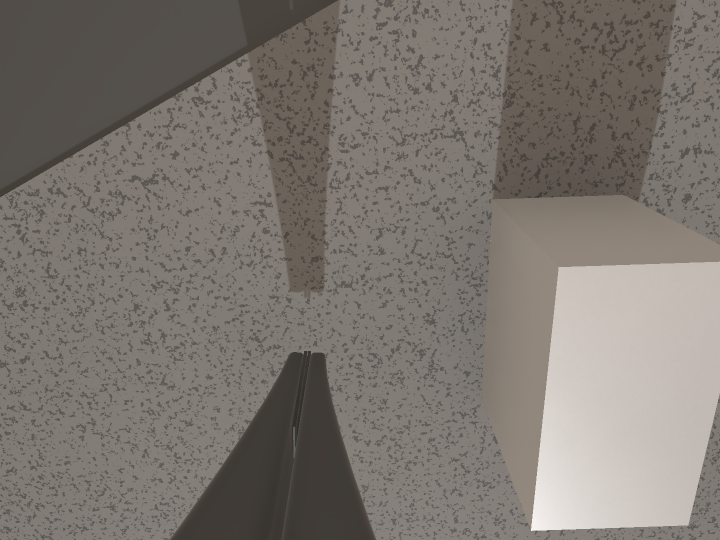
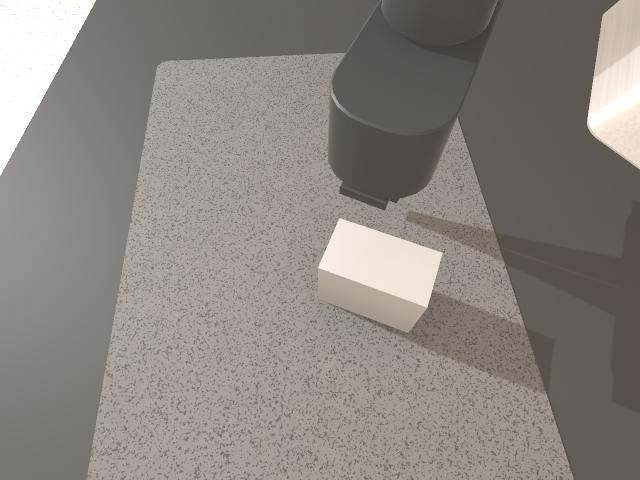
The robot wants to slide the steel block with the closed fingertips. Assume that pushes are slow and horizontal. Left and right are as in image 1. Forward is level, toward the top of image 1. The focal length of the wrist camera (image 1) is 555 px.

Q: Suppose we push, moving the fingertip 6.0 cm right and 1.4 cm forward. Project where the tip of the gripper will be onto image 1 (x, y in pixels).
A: (549, 332)

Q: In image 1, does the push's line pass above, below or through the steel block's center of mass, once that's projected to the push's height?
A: Through it

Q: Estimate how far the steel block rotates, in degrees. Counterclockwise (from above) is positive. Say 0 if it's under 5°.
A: 0
